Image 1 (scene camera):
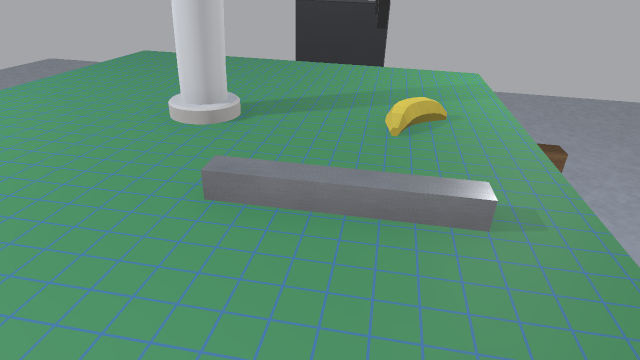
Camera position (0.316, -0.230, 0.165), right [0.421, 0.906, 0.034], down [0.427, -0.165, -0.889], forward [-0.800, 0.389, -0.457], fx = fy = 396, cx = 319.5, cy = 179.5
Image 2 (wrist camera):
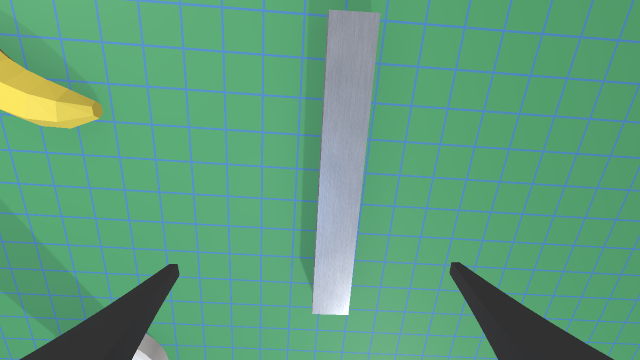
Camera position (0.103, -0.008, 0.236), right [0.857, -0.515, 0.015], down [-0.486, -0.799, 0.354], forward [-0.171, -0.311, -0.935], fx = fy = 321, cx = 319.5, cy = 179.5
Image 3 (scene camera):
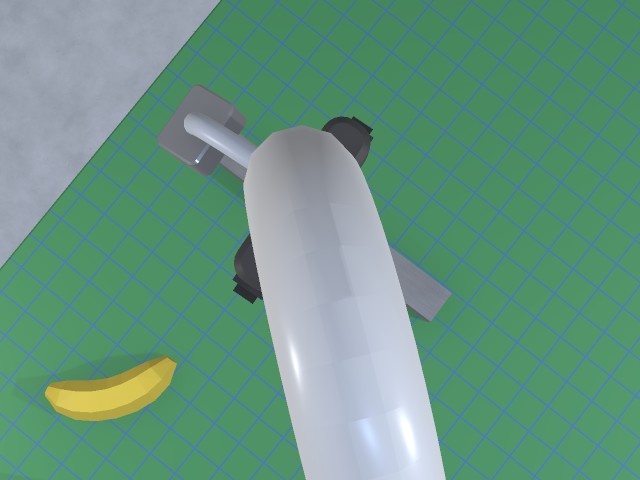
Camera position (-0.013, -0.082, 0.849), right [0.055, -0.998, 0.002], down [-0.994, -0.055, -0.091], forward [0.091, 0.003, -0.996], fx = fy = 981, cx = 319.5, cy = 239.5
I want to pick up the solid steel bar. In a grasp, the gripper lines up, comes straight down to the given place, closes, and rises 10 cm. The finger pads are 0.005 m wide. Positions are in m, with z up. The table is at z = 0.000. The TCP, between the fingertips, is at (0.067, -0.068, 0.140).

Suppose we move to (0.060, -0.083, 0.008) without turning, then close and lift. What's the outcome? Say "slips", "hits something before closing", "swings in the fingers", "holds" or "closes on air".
holds
